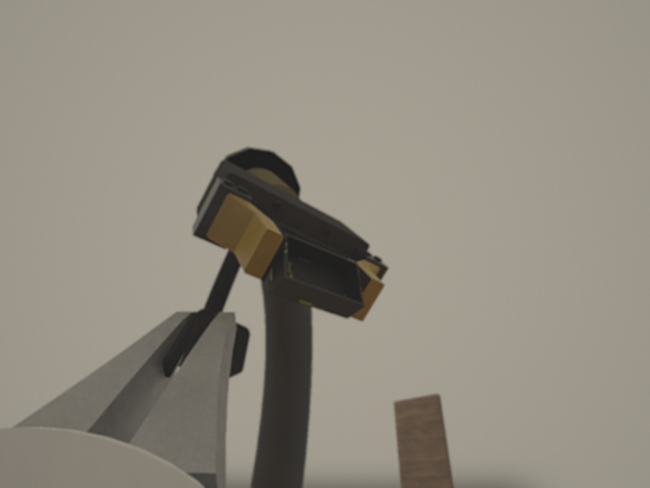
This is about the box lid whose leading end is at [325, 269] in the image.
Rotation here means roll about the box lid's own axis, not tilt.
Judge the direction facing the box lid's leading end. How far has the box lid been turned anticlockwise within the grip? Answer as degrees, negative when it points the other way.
5
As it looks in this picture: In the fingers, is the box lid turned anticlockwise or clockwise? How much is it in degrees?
Anticlockwise, 5 degrees
